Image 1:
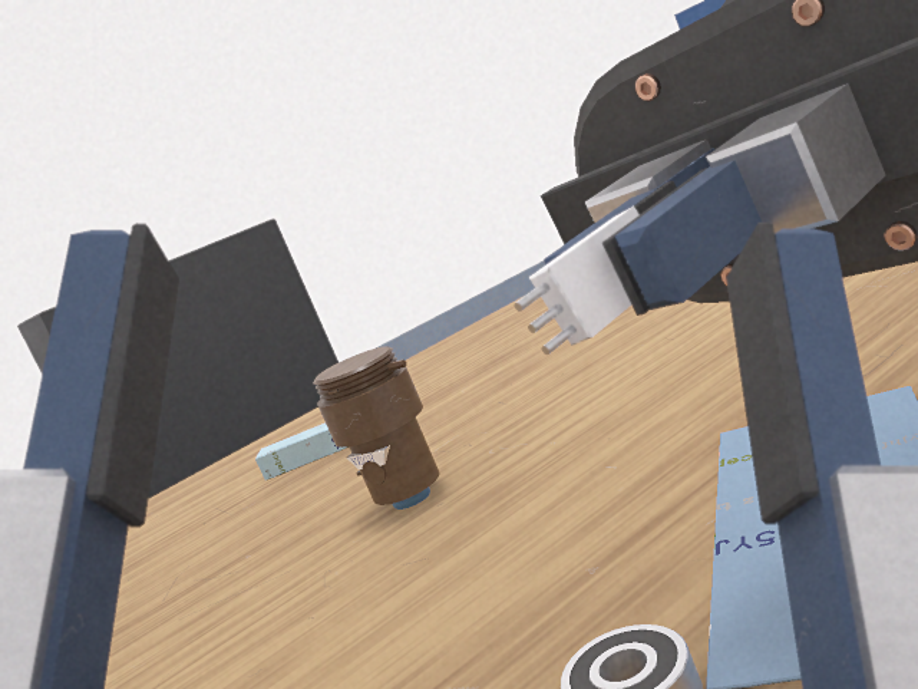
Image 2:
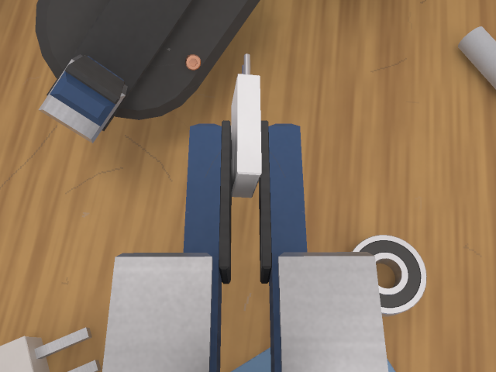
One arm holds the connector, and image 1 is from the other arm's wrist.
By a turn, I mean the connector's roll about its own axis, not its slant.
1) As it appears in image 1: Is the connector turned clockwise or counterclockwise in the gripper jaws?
Counterclockwise
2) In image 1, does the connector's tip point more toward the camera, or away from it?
Toward
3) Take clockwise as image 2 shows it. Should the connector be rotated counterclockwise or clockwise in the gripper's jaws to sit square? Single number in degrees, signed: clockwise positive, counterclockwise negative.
-8
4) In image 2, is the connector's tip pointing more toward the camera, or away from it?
Away
